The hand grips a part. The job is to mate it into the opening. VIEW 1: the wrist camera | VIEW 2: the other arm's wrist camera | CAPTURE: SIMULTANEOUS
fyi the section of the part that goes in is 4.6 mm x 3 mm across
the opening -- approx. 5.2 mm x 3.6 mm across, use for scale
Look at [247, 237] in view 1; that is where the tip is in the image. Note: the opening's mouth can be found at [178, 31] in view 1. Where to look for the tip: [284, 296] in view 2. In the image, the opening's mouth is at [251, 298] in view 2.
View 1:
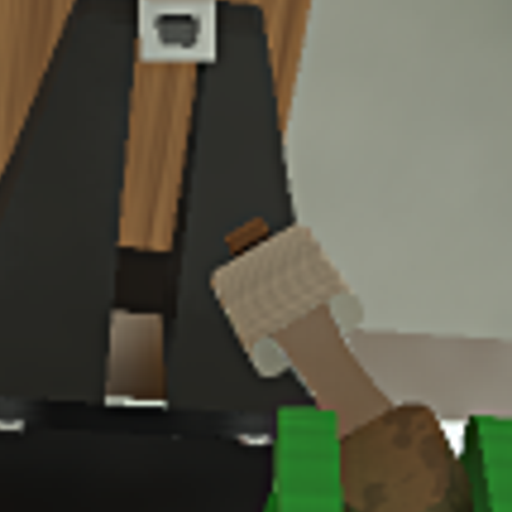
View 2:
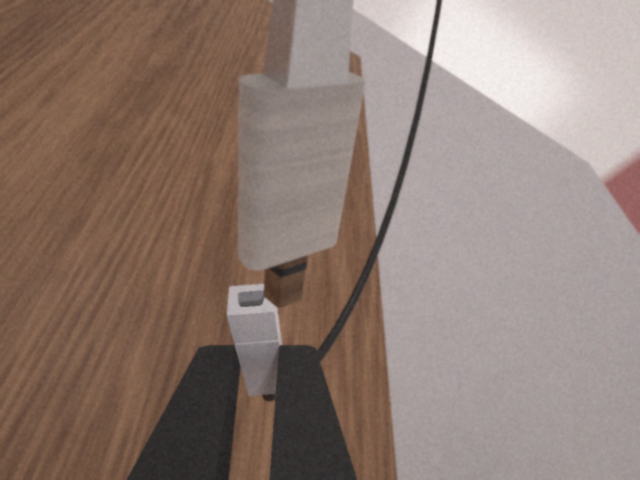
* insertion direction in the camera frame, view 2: [0.01, 0.73, 0.69]
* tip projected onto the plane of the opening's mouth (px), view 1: [235, 163]
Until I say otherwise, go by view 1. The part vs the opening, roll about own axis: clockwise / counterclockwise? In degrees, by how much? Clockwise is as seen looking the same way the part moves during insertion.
counterclockwise, 29 deg
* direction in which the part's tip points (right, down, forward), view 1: [-0.24, -0.49, 0.84]
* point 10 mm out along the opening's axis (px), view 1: [182, 65]
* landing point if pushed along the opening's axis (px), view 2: [293, 374]
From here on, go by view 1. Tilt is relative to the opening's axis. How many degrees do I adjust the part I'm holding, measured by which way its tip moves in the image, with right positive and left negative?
9°
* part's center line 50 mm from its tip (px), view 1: [379, 451]
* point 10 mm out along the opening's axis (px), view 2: [243, 260]
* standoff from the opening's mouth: 18.9 mm
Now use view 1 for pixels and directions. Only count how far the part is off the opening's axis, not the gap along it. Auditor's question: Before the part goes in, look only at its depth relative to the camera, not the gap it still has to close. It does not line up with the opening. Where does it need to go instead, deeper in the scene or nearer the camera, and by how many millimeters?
Nearer the camera, 16.5 mm
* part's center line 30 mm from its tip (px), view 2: [310, 27]
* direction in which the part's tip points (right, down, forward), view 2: [-0.12, 0.80, 0.59]
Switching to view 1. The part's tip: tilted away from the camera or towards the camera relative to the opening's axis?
away
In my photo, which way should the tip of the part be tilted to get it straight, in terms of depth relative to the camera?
Toward the camera
